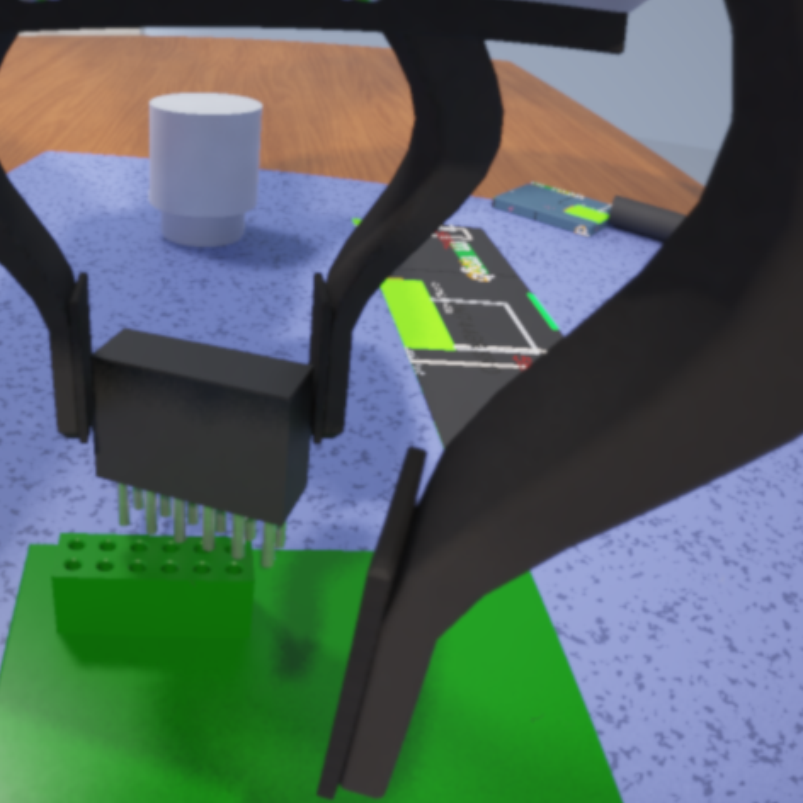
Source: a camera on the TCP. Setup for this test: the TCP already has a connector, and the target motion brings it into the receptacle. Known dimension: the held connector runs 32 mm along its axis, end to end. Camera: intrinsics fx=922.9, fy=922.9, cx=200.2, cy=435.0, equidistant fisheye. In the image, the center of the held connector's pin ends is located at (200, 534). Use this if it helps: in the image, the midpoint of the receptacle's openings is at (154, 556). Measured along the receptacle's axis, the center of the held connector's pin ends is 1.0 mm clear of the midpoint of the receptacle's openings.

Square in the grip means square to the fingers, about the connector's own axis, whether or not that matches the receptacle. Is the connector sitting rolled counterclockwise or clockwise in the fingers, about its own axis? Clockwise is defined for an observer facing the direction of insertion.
clockwise

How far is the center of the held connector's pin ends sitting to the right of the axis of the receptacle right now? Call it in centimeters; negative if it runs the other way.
+0.74

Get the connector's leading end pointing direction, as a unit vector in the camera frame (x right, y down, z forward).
[0.00, 0.85, 0.52]

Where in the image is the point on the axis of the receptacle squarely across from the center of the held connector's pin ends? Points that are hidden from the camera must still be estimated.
(154, 551)

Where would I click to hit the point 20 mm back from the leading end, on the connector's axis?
(200, 429)

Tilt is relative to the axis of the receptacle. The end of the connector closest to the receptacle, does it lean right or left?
It leans right.

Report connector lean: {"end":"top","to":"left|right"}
{"end":"top","to":"left"}

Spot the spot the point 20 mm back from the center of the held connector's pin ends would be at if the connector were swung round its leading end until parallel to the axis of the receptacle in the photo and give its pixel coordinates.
(204, 428)

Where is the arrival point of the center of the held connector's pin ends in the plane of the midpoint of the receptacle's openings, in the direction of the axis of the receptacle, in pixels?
(200, 539)

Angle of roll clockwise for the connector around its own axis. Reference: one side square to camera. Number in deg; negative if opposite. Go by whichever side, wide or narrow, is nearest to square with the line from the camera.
+24

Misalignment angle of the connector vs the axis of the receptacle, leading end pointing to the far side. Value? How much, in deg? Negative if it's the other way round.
0

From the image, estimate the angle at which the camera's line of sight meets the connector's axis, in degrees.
52

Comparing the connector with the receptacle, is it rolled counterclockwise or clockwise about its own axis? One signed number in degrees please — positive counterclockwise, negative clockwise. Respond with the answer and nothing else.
-24

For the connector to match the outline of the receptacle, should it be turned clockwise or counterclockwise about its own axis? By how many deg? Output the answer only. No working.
24° counterclockwise

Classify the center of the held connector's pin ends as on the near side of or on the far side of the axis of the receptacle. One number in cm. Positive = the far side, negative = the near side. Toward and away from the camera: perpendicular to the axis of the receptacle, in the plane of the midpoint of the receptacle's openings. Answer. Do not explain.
+0.47

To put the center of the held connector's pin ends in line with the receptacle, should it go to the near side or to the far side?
near side
